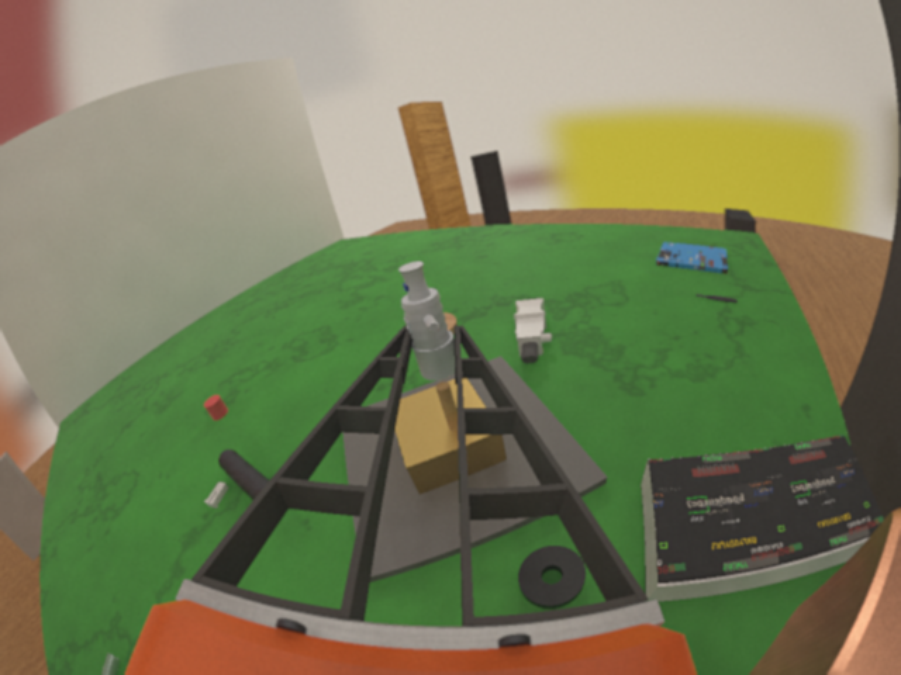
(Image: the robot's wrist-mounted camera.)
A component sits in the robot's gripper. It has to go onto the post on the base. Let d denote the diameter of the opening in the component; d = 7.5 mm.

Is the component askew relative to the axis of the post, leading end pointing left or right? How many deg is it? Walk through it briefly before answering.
Leading end at [440, 368]
50 mm back along its center line: [410, 266]
If it were straight, that would be at [410, 266]
The difference has a component of 0.0 px left
At about 2.53 px/mm, that's 0.0 / 2.53 = 0.0 mm
Its tail end leans asin(0.0 / 50) = 0° that way
Answer: 0°
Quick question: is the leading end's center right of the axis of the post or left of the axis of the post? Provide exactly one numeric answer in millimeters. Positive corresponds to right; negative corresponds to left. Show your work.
Leading end at [440, 368], post at [442, 386]
Gap along the axis ≈ 11.3 mm
Pushed straight on, it lands at [446, 387]
Its miss has a component of 3.1 px right
Scale that way ≈ 2.09 px/mm
Offset = 3.1 / 2.09 = 1.5 mm
Answer: 1.5
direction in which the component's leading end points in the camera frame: [0.22, 0.85, 0.49]
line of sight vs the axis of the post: 54°
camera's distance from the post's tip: 17.2 cm
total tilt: 0°
